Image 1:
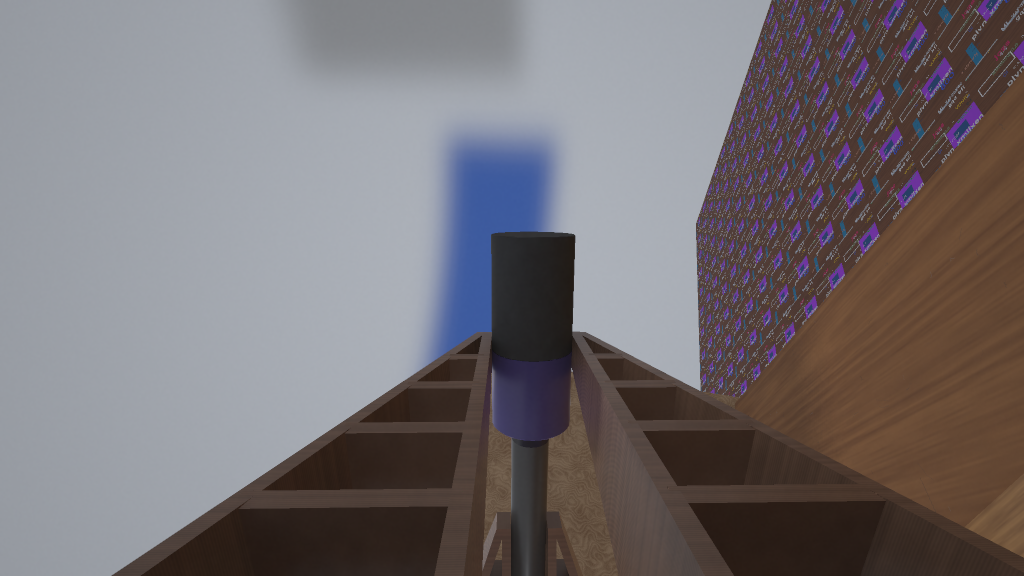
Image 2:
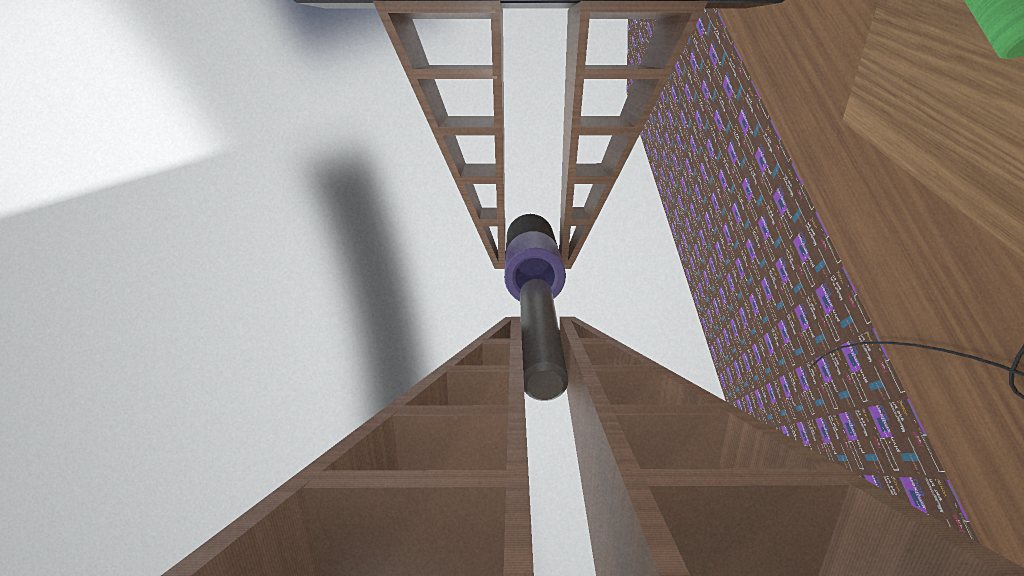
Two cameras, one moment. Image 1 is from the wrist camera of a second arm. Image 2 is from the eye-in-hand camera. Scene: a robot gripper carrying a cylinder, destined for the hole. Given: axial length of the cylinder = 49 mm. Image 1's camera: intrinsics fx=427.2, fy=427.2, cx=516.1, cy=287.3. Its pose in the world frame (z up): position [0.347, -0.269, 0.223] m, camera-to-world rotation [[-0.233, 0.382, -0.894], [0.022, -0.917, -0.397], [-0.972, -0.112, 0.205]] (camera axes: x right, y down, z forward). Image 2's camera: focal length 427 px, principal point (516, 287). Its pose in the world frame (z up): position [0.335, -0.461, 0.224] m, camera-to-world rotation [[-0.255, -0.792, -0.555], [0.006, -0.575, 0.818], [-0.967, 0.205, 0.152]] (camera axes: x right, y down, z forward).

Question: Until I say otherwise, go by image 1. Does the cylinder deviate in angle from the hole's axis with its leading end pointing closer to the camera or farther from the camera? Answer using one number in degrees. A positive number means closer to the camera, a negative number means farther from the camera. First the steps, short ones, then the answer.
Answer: Leading end at (530, 432)
30 mm back along its center line: (528, 528)
If it were straight, that would be at (529, 529)
The difference has a component of 1.2 px farther from the camera
At about 2.6 px/mm, that's 1.2 / 2.6 = 0.5 mm
Its rear end leans asin(0.5 / 30) = 1° that way, so its leading end points closer to the camera
Final answer: 1
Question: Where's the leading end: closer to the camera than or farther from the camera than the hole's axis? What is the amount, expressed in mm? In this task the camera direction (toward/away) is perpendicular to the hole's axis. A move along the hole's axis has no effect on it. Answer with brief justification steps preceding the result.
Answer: Image 1: leading end at (530, 432), hole at (530, 420)
Image 2: leading end at (536, 292), hole at (535, 277)
Let g be the gap along the axis, d the offset away from image 1's camera, and s the offset to the right in image 1
s ≈ -0.1 mm
In image 1 it looks 3.1 mm out along the axis: 0.88 g - 0.47 d = 3.1
In image 2 it looks 4.6 mm out along the axis: 0.37 g + 0.93 d + 0.06 s = 4.6
Solving: g = 5.1 mm, d = 2.9 mm
Final answer: 2.9 mm farther
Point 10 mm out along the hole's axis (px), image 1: (530, 455)
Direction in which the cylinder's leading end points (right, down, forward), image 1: [0.01, -0.98, -0.20]
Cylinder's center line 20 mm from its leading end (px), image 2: (538, 321)
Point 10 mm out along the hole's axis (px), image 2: (536, 289)
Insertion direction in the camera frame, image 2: [-0.01, -0.38, 0.92]
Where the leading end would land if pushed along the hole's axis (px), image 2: (535, 286)
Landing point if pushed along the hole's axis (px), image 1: (530, 415)
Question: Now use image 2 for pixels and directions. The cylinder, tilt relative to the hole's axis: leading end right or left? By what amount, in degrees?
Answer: 1 degree right
